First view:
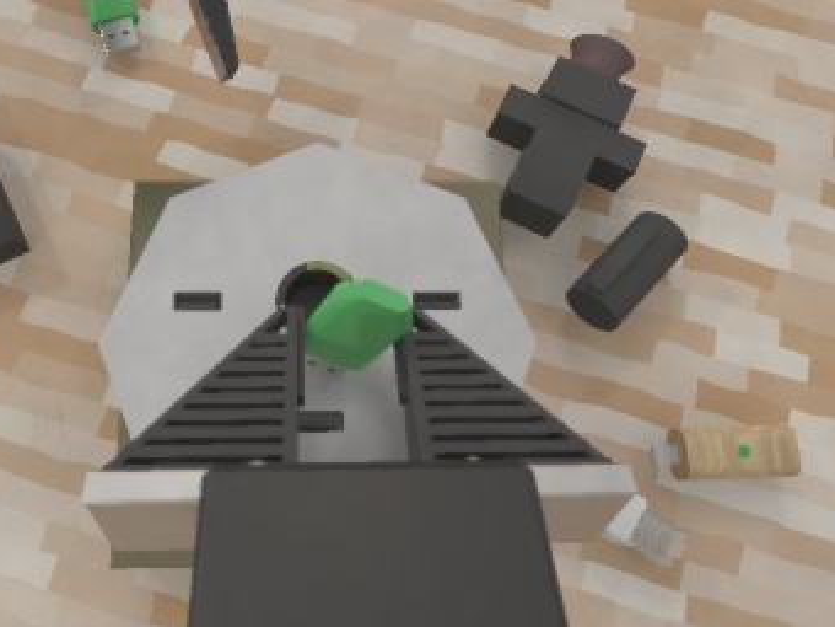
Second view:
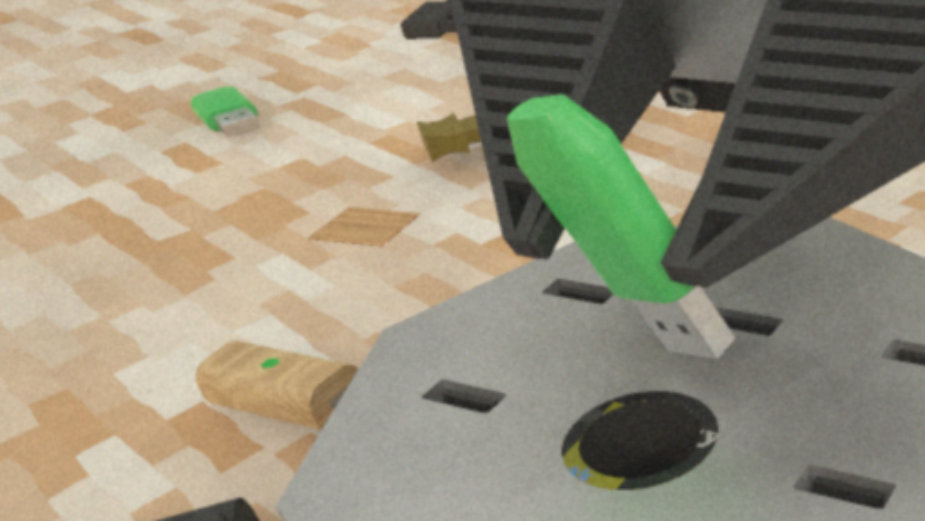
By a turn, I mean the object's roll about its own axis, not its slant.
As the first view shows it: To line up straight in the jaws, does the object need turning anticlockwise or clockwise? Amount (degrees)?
anticlockwise, 14°
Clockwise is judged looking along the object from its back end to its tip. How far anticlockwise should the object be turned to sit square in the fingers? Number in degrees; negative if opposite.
+14
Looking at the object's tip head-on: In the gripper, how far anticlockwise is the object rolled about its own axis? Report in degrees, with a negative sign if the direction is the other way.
+14
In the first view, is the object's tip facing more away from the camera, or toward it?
away
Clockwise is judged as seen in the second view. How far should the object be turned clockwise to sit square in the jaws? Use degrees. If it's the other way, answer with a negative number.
-14
